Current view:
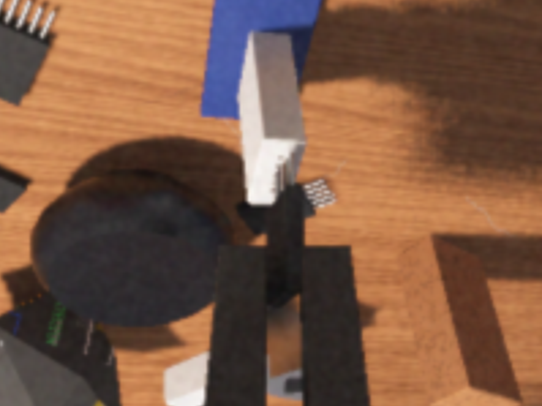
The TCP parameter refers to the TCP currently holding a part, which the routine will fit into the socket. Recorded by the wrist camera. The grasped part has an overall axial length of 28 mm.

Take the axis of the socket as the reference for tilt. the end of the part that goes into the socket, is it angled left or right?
right
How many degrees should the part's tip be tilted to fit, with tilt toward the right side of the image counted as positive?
-7°
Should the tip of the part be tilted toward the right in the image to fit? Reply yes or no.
no
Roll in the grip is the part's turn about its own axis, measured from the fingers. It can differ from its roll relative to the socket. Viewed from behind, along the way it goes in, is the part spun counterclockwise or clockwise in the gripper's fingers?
clockwise
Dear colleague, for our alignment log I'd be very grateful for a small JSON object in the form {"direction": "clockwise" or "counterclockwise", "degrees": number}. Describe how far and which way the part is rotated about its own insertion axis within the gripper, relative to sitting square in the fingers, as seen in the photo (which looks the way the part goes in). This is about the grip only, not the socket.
{"direction": "clockwise", "degrees": 17}
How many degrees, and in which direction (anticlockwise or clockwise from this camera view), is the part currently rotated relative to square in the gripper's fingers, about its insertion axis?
17°, clockwise
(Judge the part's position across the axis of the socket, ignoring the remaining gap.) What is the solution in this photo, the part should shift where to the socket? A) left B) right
A
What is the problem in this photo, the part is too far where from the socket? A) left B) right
B
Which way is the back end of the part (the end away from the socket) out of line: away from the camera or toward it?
Away from the camera
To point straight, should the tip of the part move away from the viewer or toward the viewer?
away
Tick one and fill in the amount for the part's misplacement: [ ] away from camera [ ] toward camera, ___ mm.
Toward camera, 5.7 mm
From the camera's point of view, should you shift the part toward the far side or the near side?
The far side
